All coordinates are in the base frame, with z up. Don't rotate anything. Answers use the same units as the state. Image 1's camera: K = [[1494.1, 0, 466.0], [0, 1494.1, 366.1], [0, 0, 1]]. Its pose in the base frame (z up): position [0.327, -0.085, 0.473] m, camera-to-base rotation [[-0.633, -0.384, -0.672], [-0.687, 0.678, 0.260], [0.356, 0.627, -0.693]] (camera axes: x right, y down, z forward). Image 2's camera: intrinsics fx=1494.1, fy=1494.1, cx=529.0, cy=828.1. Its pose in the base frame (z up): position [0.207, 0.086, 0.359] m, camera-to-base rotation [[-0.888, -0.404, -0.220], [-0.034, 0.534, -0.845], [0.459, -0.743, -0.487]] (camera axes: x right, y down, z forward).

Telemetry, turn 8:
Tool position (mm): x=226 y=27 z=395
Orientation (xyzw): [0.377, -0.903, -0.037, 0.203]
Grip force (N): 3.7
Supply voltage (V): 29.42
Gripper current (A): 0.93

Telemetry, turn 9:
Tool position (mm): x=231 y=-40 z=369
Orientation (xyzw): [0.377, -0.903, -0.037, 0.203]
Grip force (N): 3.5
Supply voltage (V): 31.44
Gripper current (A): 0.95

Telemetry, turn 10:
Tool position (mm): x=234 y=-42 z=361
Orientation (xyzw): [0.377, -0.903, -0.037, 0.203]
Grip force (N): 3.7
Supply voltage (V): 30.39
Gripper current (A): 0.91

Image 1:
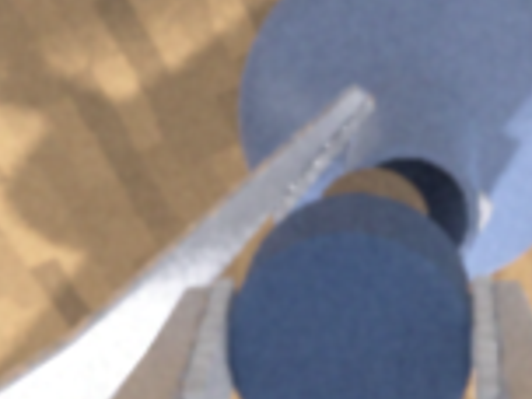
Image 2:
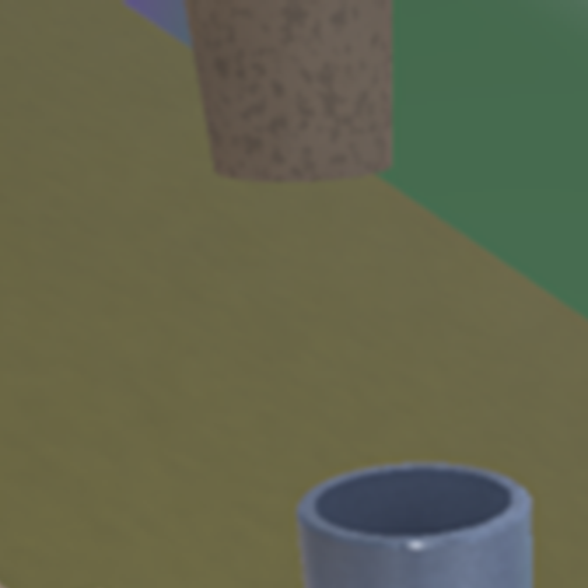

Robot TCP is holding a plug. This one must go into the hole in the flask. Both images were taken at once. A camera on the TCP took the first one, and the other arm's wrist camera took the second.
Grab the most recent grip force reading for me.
3.7 N
